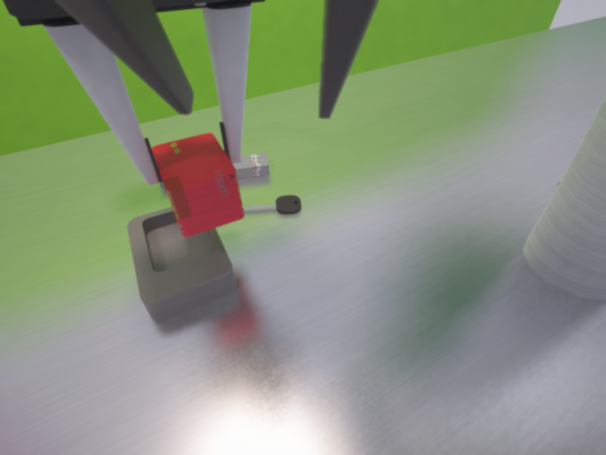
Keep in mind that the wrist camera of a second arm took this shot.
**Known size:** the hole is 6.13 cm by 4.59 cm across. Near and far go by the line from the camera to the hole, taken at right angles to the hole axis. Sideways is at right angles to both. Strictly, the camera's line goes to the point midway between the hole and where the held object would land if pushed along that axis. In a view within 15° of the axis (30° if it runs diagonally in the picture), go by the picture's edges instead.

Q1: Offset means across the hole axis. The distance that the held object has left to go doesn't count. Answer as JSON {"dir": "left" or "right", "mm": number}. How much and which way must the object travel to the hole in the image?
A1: {"dir": "left", "mm": 23.8}
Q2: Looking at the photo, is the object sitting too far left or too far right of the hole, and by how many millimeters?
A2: Too far right, 23.8 mm
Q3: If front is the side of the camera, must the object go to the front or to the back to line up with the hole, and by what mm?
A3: To the back, 13.5 mm.
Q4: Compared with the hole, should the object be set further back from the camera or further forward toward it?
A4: Further back
